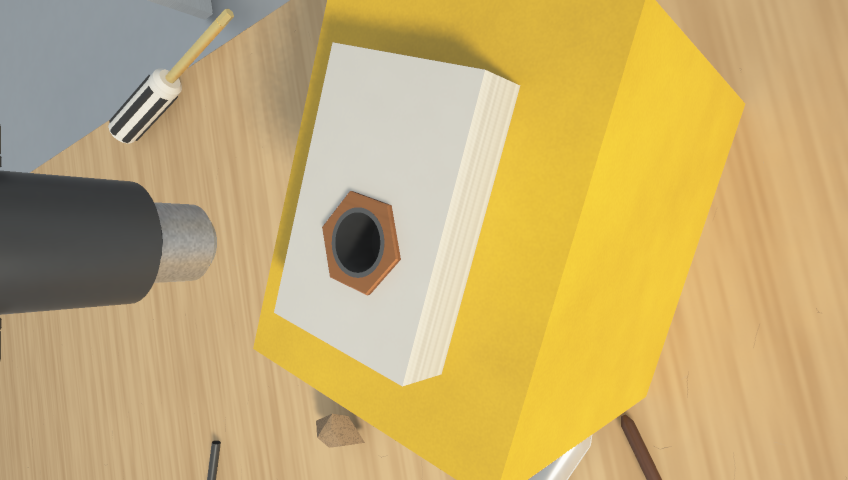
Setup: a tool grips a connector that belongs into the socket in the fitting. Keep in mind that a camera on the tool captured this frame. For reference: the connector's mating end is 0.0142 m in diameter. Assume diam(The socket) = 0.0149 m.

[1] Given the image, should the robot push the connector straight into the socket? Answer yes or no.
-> Yes. It's lined up and straight, so push it straight in.
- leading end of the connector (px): [200, 242]
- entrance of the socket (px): [357, 242]
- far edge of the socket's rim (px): [335, 242]
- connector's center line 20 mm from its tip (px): [91, 242]
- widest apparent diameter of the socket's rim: 60 px
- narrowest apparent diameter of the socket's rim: 45 px
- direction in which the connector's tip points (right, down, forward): [0.58, 0.00, 0.82]
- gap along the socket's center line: 4.3 cm
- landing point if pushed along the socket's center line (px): [357, 242]
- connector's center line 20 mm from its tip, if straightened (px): [91, 242]
